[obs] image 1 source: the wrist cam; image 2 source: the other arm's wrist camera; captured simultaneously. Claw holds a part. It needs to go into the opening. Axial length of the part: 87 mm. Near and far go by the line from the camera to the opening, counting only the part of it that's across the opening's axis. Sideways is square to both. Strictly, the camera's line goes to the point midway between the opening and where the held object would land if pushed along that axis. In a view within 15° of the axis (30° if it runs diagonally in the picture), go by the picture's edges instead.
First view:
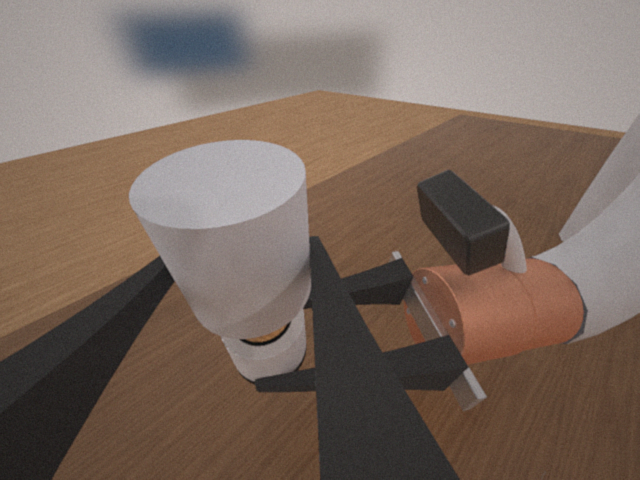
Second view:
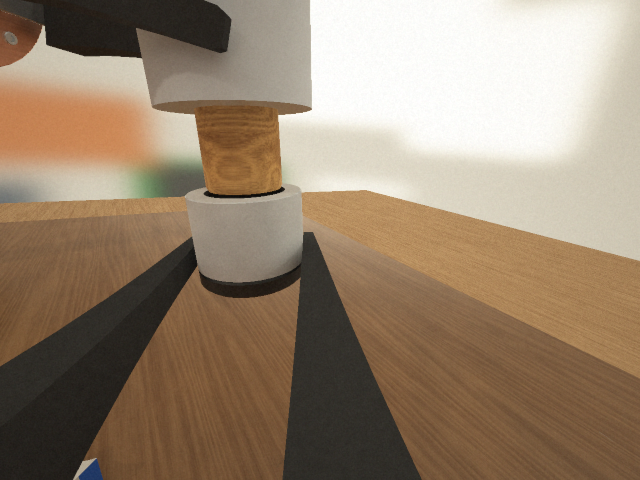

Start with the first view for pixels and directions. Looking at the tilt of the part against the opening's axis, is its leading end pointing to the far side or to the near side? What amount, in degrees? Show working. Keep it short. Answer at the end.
If it were straight, the part would be seen about 33° from end-on
It's seen about 34° from end-on
Its tail end leans 34 - 33 = 1° to the far side, so its leading end points to the near side
Answer: near side, 1 deg

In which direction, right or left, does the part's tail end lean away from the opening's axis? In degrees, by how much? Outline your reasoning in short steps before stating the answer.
Leading end at (262, 317)
50 mm back along its center line: (244, 252)
If it were straight, that would be at (244, 252)
The difference has a component of 0.6 px left
At about 2.46 px/mm, that's 0.6 / 2.46 = 0.2 mm
Its tail end leans asin(0.2 / 50) = 0° that way
Answer: 0 deg

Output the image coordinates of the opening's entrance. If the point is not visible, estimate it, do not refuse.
(262, 318)

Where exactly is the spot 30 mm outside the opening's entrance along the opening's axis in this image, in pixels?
(253, 284)

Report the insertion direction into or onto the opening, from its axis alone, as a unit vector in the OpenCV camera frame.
[0.01, 0.73, 0.69]

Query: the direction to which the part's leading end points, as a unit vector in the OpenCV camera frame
[0.02, 0.73, 0.69]

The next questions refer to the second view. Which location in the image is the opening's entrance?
(245, 190)

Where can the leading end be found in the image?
(245, 188)

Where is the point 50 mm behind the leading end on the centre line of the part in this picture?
(230, 40)

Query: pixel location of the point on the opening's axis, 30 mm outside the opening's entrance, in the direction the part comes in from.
(236, 108)

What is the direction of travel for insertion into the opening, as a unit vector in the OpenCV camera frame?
[0.01, 0.93, 0.36]

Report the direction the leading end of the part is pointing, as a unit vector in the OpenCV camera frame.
[0.01, 0.94, 0.35]

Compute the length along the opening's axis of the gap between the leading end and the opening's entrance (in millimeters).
0.9 mm

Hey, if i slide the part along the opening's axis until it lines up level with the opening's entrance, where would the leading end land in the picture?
(245, 190)

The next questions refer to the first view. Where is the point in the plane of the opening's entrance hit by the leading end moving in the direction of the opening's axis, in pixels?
(262, 318)
